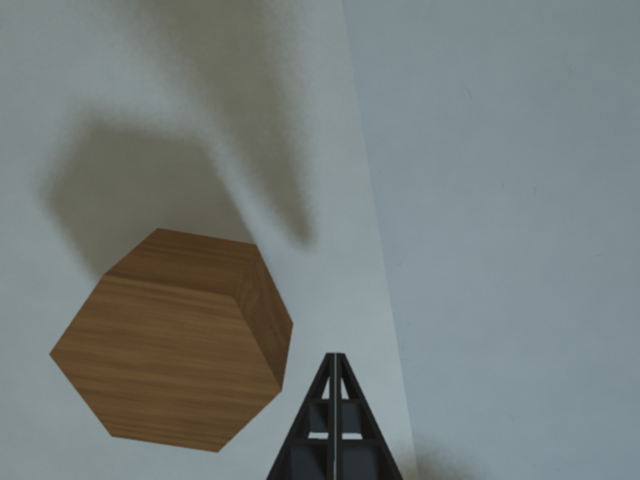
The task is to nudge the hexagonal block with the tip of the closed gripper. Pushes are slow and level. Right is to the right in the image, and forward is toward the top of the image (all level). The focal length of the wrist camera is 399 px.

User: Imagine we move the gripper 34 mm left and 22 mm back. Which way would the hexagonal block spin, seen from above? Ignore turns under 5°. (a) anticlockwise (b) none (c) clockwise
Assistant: c

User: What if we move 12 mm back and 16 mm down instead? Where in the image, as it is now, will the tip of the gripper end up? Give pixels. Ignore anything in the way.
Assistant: (335, 357)
